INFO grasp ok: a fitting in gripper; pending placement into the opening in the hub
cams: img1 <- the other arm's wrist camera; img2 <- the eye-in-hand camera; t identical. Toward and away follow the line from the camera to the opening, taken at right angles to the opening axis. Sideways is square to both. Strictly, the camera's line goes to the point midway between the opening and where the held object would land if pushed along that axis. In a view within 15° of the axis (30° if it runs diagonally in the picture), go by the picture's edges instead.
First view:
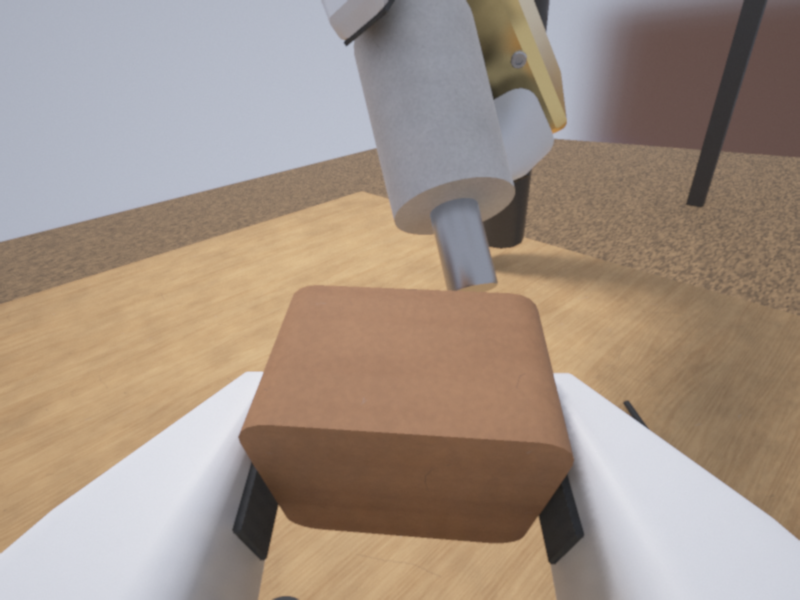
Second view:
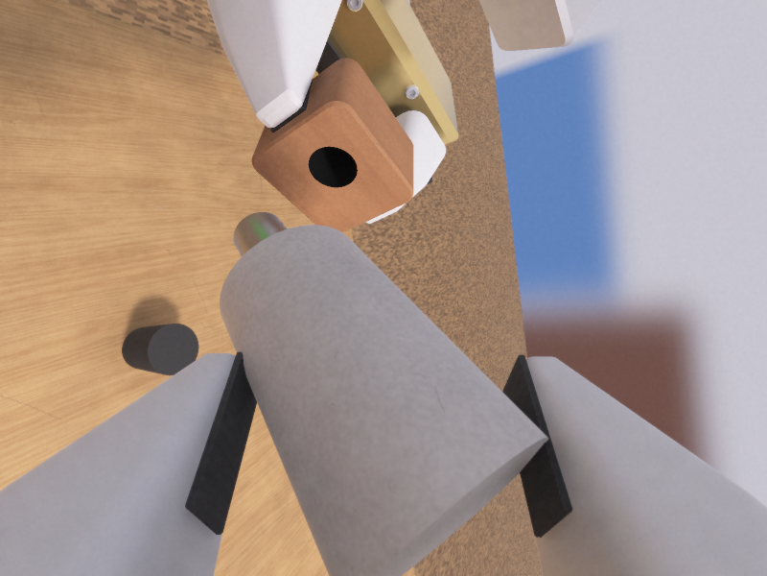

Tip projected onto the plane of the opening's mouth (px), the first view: (481, 389)
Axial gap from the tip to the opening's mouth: 26.2 mm
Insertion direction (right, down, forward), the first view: [-0.08, 0.70, -0.71]

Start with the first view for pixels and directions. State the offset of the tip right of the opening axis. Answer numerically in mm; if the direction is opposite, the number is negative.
7.8

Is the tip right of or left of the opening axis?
Right
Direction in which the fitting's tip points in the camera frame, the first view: [0.19, 0.96, -0.21]
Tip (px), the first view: (473, 290)

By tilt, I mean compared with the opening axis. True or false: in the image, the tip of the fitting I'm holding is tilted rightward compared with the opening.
True

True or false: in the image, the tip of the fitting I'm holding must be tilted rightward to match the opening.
False
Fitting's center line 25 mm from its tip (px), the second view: (307, 304)
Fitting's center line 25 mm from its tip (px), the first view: (449, 190)

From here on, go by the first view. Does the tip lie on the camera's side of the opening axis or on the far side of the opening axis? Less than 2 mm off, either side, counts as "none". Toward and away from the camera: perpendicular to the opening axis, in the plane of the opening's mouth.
Far side

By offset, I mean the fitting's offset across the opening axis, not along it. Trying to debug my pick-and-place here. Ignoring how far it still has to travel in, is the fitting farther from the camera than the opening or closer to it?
Farther
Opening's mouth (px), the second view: (333, 168)
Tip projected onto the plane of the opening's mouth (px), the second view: (281, 161)
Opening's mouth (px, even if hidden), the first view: (433, 351)

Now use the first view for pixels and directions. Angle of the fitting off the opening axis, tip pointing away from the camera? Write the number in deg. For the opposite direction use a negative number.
35

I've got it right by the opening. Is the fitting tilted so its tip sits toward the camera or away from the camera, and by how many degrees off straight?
Tip away from the camera, 35°
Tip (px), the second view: (258, 233)

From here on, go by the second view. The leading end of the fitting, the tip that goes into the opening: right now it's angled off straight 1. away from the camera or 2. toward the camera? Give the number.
1
